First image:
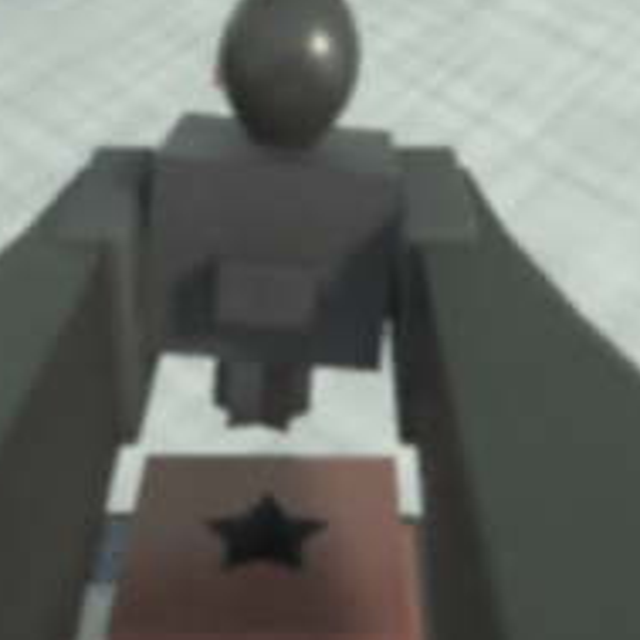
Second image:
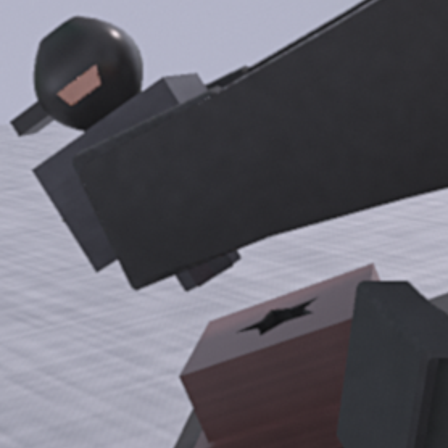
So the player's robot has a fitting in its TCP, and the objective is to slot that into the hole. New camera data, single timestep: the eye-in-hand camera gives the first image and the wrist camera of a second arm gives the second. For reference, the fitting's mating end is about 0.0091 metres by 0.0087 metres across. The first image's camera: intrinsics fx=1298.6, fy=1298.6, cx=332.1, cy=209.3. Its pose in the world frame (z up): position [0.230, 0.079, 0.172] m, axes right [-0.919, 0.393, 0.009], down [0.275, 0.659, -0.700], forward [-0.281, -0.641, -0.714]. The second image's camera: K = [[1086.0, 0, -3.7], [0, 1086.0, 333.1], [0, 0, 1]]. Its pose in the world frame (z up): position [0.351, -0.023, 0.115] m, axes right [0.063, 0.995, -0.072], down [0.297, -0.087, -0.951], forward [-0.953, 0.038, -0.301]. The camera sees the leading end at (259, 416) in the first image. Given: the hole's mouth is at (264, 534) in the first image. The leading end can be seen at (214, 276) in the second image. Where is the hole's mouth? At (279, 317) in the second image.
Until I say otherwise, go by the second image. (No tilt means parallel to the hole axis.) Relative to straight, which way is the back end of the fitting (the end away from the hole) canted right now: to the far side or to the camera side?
Far side

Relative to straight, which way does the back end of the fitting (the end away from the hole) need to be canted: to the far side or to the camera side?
Camera side
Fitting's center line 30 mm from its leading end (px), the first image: (287, 87)
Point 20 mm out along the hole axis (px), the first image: (262, 337)
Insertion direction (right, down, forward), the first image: [-0.01, 0.92, 0.40]
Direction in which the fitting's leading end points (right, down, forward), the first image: [-0.09, 0.97, 0.23]
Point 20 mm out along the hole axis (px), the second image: (222, 183)
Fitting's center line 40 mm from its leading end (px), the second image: (59, 30)
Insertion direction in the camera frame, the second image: [0.42, 0.89, 0.15]
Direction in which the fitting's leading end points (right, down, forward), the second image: [0.53, 0.85, 0.00]
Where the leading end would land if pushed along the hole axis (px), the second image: (239, 332)
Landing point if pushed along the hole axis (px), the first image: (260, 495)

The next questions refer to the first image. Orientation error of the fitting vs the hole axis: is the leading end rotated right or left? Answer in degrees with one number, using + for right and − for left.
-5

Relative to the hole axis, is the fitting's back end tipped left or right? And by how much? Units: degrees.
Right, 5 degrees
